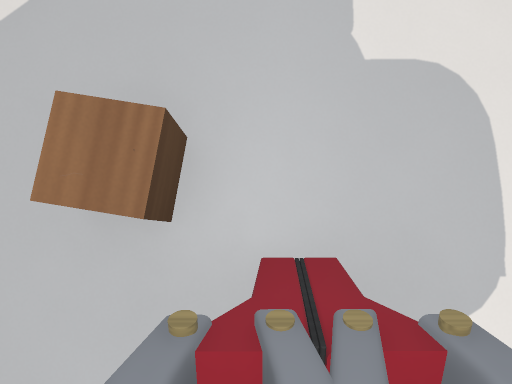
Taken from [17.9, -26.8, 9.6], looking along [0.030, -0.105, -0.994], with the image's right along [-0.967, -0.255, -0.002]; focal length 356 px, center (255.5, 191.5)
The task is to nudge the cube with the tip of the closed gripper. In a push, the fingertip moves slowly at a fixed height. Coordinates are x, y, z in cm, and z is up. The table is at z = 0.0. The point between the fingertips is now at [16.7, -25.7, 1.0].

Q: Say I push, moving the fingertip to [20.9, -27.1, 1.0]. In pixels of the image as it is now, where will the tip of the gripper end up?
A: [140, 188]

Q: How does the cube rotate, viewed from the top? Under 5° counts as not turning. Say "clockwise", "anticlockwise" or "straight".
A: clockwise

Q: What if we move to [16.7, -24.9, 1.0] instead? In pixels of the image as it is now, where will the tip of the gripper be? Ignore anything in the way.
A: [288, 329]
